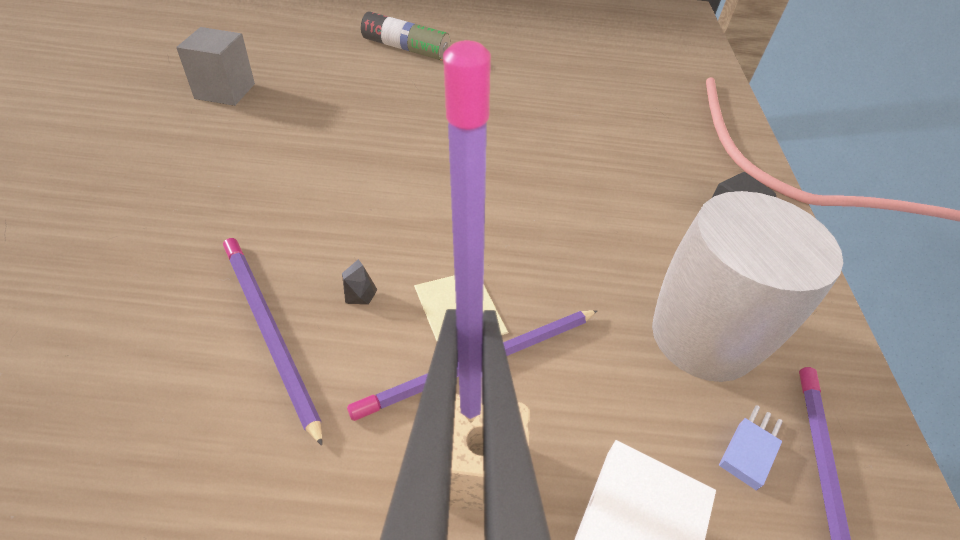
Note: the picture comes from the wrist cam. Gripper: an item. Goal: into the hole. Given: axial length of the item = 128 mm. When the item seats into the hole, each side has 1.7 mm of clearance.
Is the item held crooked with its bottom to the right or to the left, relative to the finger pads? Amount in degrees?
1° right
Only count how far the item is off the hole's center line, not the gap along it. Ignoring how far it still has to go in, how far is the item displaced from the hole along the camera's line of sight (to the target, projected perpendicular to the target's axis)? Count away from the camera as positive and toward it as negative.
-1 mm
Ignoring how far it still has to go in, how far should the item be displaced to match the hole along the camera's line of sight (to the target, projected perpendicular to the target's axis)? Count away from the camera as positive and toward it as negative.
+1 mm
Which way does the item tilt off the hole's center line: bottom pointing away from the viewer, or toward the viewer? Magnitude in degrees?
1° away
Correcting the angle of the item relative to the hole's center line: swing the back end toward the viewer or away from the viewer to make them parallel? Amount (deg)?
1° away
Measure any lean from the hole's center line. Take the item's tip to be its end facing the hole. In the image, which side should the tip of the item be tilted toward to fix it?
Left
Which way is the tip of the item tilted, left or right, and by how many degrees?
Right, 4 degrees
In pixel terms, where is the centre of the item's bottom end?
[471, 421]
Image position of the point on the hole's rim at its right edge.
[497, 443]
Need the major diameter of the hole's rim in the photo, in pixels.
31
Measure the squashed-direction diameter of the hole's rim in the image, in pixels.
29
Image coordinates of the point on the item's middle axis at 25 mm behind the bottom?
[470, 383]
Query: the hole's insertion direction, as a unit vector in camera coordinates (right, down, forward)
[-0.07, 0.67, 0.74]
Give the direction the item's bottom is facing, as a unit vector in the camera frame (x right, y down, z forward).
[-0.01, 0.66, 0.75]
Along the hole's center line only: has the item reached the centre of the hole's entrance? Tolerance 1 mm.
no
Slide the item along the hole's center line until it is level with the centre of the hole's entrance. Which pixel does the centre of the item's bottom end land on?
[468, 440]
